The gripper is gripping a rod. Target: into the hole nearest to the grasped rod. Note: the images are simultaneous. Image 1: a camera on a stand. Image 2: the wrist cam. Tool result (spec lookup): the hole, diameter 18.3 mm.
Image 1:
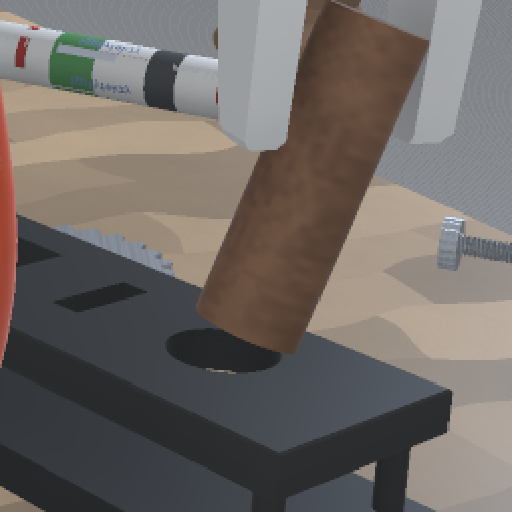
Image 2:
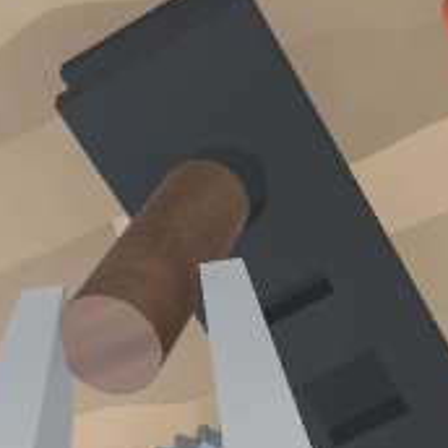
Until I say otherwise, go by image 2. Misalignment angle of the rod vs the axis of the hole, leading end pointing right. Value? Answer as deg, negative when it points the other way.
+20

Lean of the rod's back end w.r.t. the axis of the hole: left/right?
left

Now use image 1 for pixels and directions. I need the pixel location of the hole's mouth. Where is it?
x=223, y=350

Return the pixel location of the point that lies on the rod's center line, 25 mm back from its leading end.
x=308, y=182

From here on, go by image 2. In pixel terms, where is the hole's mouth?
x=222, y=190

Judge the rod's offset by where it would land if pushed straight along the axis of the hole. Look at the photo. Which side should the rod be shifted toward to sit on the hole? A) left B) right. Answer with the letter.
B

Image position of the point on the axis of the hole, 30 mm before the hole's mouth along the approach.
x=236, y=260

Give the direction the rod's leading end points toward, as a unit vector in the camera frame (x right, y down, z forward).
[0.31, -0.47, 0.82]

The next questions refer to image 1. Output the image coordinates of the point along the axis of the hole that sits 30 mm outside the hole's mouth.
x=239, y=165

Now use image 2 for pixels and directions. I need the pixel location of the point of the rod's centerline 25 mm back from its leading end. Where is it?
x=163, y=263

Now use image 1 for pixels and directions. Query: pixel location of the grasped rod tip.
x=245, y=328

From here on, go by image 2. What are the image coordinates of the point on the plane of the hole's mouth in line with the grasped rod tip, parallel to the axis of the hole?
x=203, y=196

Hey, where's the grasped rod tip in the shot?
x=204, y=202

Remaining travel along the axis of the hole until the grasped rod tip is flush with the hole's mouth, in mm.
3.1 mm

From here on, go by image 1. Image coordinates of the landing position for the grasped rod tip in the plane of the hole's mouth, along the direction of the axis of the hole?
x=244, y=347
